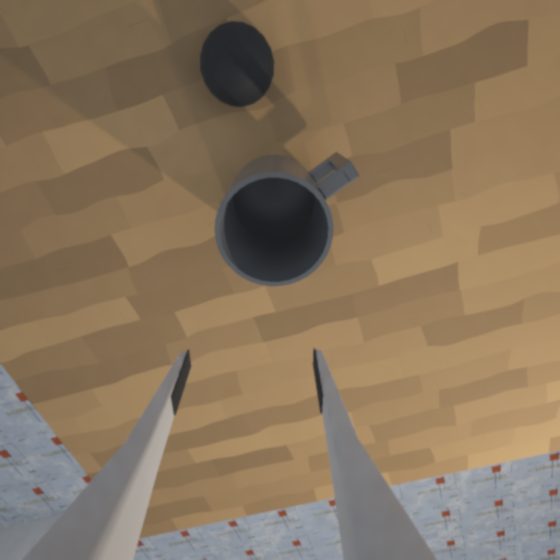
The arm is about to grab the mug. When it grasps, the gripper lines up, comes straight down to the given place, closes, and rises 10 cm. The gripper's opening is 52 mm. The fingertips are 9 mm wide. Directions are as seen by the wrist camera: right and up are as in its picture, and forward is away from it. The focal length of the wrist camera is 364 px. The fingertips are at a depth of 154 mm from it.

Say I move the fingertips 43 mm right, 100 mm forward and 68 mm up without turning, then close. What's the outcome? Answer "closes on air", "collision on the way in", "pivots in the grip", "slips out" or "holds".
holds

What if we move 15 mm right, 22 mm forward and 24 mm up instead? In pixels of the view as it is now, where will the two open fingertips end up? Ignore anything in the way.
[232, 298] and [339, 297]

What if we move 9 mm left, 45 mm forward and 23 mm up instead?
[194, 298] and [289, 297]
